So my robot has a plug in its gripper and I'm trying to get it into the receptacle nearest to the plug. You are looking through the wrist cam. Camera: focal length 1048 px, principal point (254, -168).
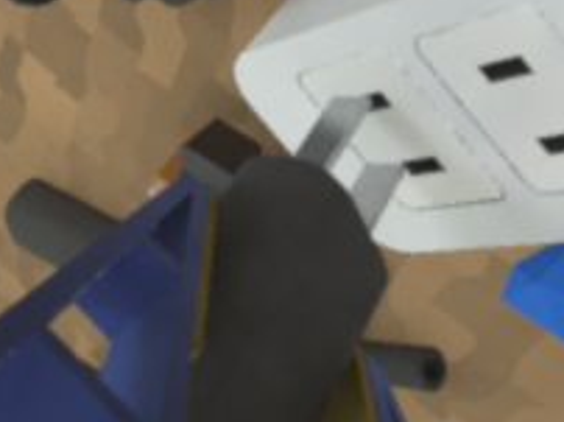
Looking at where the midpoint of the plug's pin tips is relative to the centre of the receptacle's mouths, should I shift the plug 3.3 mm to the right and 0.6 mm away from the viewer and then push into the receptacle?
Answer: Not yet. Swing the plug's back end 2° to the left and 6° away from the viewer, pivoting on its tip. Twist it 18° anticlockwise, as seen from its back end. Then make that move, and push it straight in.
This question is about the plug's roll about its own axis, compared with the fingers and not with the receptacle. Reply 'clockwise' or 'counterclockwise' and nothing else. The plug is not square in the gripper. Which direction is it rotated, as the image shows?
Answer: clockwise
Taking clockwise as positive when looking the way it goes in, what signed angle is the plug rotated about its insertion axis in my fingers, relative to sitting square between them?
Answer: 25°
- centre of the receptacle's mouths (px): (396, 134)
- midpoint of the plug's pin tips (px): (370, 132)
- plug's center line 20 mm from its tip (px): (308, 235)
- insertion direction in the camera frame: [0.55, -0.53, 0.64]
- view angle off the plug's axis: 52°
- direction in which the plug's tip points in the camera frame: [0.49, -0.48, 0.72]
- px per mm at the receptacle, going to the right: 7.0
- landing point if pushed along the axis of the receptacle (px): (379, 119)
